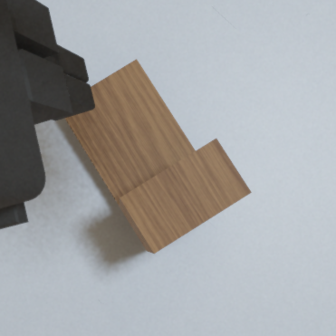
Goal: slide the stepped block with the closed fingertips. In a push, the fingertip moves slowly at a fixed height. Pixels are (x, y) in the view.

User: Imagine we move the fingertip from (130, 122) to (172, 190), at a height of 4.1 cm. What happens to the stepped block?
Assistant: It slides along with almost no turn.
